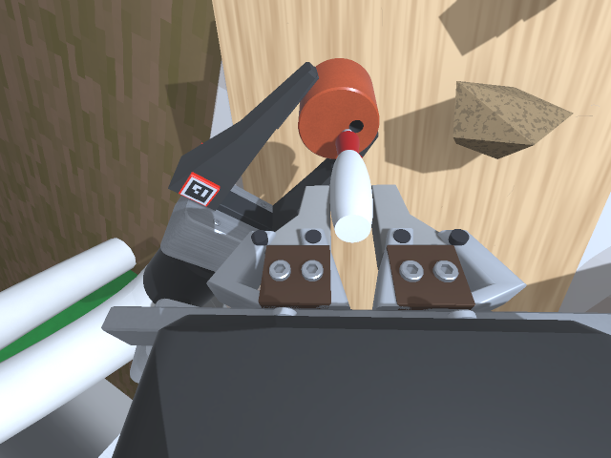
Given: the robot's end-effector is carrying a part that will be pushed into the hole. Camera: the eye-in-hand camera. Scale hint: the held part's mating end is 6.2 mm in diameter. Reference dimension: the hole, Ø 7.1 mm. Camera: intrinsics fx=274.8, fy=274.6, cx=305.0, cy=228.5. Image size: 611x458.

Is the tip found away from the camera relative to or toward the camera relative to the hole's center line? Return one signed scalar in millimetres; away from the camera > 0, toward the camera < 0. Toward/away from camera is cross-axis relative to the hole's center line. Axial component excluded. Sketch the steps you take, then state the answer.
Tip at (347, 135), hole at (356, 126)
Gap along the axis ≈ 1.0 mm
Pushed straight in, it lands at (346, 133)
Its miss has a component of 5.7 px away from the camera
Scale that way ≈ 1.75 px/mm
Offset = 5.7 / 1.75 = 3.3 mm
Final answer: 3.3
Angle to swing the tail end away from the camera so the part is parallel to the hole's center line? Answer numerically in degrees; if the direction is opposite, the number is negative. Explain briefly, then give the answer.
Tip at (347, 135)
50 mm back along its center line: (349, 184)
If it were straight, that would be at (353, 213)
The difference has a component of 25.1 px toward the camera
At about 1.77 px/mm, that's 25.1 / 1.77 = 14.2 mm
Its tail end leans asin(14.2 / 50) = 16° that way, so its tip points away from the camera
Final answer: 16
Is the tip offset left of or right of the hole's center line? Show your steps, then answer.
Tip at (347, 135), hole at (356, 126)
Gap along the axis ≈ 1.0 mm
Pushed straight in, it lands at (346, 133)
Its miss has a component of 10.1 px left
Scale that way ≈ 2.08 px/mm
Offset = 10.1 / 2.08 = 4.9 mm
Final answer: left
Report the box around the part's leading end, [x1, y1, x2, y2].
[340, 128, 353, 141]
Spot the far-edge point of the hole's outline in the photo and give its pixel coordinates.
(356, 132)
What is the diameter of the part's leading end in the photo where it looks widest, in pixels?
13 px
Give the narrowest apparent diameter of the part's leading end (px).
12 px
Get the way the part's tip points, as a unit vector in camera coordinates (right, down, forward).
[0.10, -0.62, 0.78]
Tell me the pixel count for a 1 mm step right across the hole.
2.1
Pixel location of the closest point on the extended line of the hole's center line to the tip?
(356, 127)
